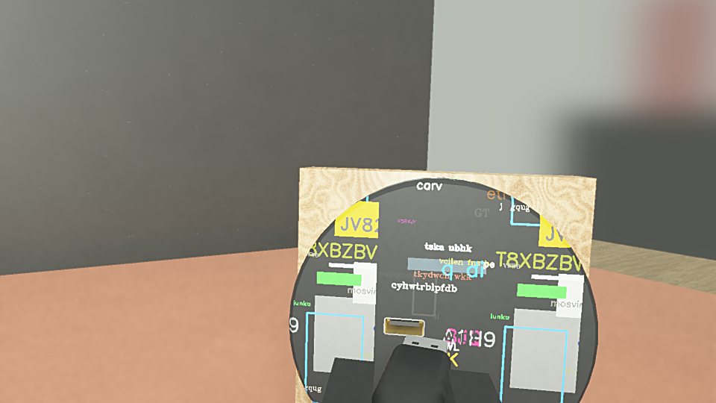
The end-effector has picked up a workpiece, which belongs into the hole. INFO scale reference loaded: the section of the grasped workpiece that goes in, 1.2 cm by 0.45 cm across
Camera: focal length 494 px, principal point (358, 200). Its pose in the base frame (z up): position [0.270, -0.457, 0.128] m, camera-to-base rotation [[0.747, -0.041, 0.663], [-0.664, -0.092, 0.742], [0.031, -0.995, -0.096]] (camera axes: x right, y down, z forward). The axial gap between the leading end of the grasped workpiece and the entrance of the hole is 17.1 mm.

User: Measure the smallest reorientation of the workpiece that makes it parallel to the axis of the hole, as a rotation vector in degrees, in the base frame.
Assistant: [0, 0, 7]
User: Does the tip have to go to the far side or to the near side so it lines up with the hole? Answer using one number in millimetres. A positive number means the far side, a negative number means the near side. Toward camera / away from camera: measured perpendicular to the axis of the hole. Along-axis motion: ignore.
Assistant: 1.2
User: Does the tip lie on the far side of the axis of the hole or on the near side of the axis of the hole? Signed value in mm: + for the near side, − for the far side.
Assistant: 1.2
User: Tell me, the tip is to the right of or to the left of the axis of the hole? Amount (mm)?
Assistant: right, 6.9 mm
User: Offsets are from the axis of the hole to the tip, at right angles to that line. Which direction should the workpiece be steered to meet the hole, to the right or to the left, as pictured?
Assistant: It should be steered to the left.
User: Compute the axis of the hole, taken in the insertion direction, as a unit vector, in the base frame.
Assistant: [0.75, 0.66, 0.00]
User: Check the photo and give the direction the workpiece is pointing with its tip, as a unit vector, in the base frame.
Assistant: [0.83, 0.56, 0.00]
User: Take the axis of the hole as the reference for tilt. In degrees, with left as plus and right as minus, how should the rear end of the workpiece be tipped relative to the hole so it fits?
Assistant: -7°
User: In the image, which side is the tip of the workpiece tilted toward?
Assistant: Right
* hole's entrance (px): (404, 327)
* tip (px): (426, 345)
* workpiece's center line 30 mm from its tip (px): (411, 393)
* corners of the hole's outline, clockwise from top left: (385, 318), (423, 321), (423, 335), (384, 333)
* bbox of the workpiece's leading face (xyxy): [405, 334, 448, 356]
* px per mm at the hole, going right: 3.1
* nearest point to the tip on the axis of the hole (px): (402, 347)
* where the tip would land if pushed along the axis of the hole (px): (425, 324)
